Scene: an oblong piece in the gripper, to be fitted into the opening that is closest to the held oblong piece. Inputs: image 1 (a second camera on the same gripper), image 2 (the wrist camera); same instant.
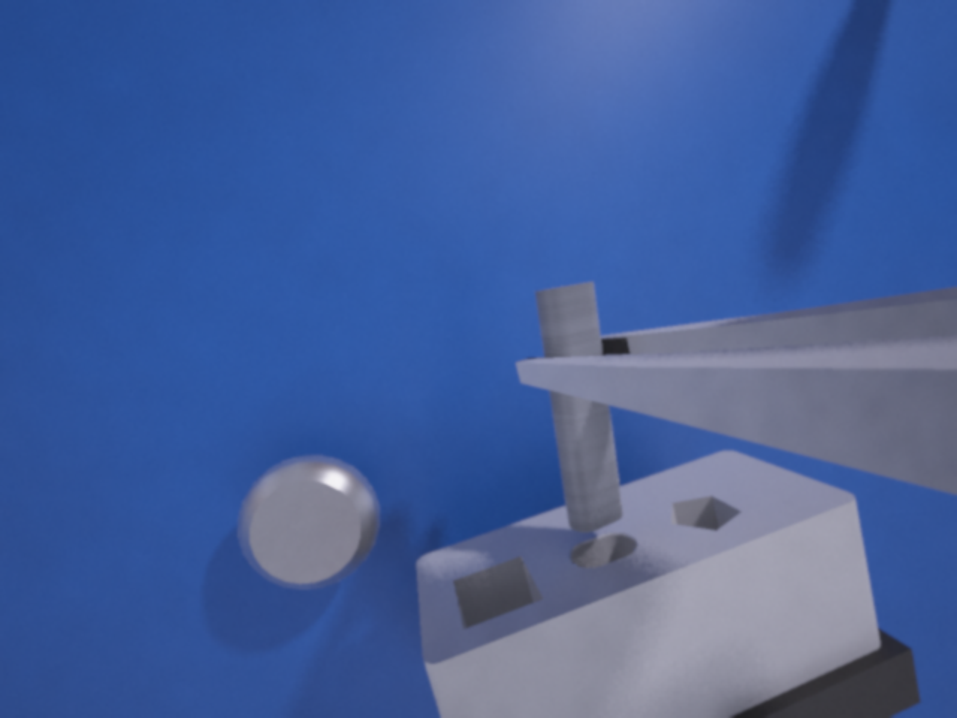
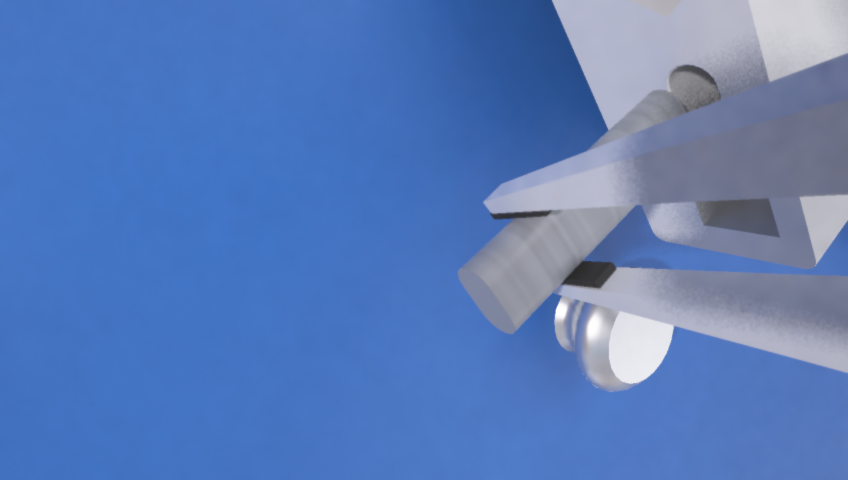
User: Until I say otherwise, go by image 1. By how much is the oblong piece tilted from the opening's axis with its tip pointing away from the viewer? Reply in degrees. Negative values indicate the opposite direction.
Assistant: 1

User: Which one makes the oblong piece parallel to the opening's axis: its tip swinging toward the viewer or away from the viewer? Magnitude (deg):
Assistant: Toward, 1 deg

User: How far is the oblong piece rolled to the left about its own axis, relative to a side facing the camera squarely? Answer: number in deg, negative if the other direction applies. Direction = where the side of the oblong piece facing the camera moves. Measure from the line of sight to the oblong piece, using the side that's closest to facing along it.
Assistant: -35

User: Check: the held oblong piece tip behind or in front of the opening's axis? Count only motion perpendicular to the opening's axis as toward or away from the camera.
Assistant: Behind

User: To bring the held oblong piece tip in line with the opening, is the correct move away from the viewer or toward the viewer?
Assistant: Toward

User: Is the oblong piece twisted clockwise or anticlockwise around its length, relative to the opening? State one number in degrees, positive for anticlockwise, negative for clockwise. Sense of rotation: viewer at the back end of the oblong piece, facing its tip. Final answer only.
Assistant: 13

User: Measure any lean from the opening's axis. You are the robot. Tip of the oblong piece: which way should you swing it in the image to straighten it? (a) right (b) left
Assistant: a

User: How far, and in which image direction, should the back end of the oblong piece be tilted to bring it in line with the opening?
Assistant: 6° to the left

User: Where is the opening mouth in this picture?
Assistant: (602, 549)

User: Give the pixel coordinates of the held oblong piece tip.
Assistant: (595, 518)

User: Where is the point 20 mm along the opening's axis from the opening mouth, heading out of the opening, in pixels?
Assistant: (584, 472)

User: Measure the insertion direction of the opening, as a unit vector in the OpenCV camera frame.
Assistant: [0.25, 0.96, 0.11]

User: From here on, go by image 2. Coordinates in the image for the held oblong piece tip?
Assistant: (670, 120)

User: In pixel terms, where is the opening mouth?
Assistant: (695, 100)

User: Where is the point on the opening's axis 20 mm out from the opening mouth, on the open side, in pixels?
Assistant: (640, 161)

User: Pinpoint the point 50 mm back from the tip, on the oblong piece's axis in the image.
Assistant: (512, 275)

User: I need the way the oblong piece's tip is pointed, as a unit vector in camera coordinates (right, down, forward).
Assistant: [0.70, -0.61, 0.37]

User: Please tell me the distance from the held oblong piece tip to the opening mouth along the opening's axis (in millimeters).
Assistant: 7.4 mm

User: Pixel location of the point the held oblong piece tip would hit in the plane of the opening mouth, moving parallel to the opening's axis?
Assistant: (689, 98)

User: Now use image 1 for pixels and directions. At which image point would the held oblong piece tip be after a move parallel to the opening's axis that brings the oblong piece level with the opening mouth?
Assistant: (602, 546)

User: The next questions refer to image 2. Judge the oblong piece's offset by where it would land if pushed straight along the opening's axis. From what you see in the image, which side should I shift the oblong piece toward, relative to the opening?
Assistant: The right

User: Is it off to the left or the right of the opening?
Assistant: left
